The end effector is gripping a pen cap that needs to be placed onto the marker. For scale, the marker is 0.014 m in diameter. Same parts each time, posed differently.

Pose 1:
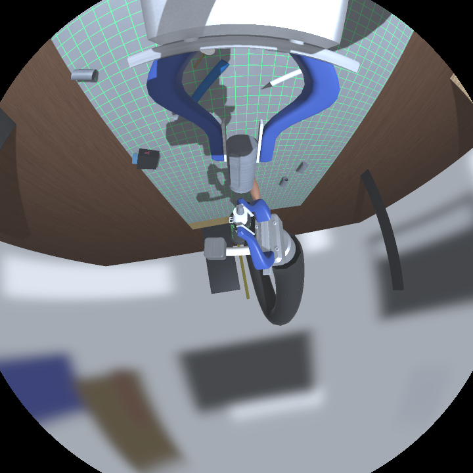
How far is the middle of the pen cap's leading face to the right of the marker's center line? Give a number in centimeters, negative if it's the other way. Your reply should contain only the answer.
0.00

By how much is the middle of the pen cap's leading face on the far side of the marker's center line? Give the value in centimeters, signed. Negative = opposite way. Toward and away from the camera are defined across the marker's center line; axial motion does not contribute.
0.00

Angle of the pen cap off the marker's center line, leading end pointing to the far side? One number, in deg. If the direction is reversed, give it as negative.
0

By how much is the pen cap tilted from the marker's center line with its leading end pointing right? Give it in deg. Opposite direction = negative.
0

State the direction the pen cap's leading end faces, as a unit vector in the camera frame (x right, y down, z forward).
[0.01, 0.40, 0.92]

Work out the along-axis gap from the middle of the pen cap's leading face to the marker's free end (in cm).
2.86 cm

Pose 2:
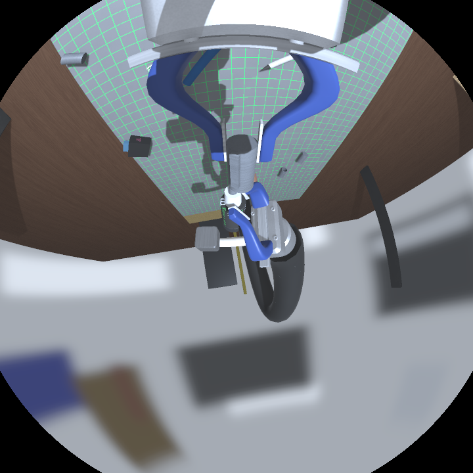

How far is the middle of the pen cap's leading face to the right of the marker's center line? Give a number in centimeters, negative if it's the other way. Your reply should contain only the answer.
0.59

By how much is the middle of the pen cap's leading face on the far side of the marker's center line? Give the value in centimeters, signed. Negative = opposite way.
-0.10

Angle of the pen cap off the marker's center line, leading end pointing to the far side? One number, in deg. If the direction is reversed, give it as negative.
-2

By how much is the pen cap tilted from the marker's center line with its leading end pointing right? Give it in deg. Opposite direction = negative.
1

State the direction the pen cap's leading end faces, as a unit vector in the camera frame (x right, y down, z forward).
[0.01, 0.40, 0.92]

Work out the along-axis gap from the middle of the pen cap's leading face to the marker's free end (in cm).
0.13 cm

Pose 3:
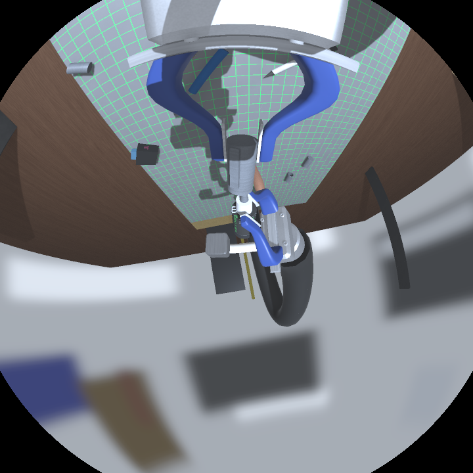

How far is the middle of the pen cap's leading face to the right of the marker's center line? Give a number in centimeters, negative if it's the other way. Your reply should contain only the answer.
-0.27

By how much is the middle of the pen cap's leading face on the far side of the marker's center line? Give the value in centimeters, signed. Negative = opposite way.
-0.22

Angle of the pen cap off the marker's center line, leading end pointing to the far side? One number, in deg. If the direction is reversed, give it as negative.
-10

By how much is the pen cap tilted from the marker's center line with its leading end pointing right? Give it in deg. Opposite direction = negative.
-3

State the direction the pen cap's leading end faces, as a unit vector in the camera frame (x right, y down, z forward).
[-0.02, 0.55, 0.83]

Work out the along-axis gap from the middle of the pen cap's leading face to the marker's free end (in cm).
0.81 cm

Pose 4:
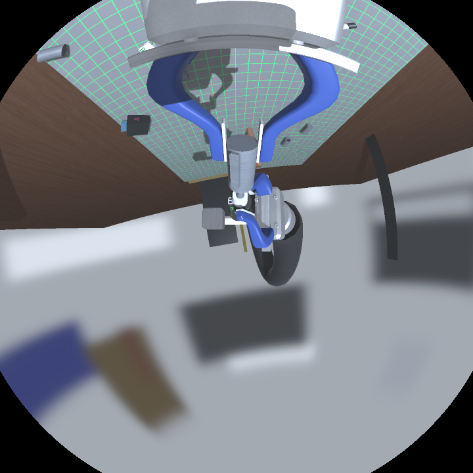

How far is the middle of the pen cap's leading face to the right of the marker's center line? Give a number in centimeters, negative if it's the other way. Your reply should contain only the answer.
0.00

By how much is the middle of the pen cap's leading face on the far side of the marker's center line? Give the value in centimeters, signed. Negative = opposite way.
0.00

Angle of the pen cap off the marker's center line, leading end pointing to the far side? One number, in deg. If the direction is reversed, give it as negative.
-16

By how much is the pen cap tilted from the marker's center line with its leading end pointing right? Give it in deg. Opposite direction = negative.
2

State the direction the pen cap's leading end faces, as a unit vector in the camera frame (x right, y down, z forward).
[0.01, 0.40, 0.92]

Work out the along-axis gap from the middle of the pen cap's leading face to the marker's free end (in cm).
1.26 cm

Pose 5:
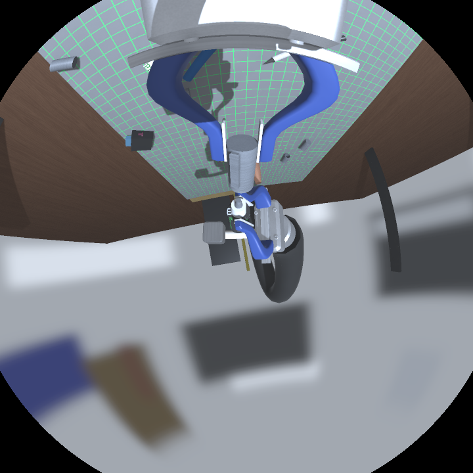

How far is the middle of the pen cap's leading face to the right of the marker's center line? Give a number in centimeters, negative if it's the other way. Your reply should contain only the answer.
0.16

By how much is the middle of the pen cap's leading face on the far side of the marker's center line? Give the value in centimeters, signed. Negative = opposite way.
0.39

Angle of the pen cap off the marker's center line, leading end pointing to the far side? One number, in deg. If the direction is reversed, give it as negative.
-10

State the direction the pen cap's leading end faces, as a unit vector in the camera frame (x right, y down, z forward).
[0.01, 0.40, 0.92]

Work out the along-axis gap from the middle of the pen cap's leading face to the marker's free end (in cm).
1.88 cm

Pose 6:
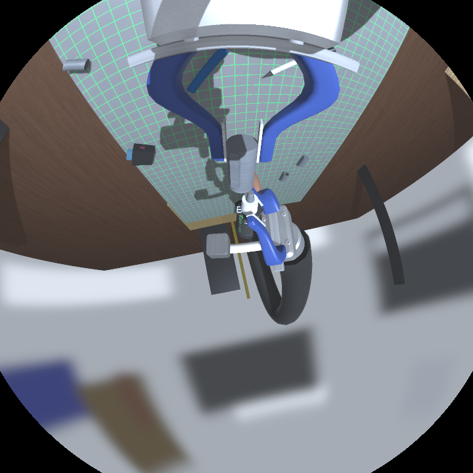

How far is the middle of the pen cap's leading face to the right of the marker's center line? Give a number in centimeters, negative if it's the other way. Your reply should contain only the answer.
-0.74

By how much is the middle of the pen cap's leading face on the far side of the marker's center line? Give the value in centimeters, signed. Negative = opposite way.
0.12

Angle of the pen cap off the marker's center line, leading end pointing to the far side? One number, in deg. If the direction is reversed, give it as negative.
0

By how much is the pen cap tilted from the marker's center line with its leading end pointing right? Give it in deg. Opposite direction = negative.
0

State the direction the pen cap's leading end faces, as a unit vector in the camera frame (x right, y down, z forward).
[0.01, 0.40, 0.92]

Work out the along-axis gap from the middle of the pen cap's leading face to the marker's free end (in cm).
0.71 cm
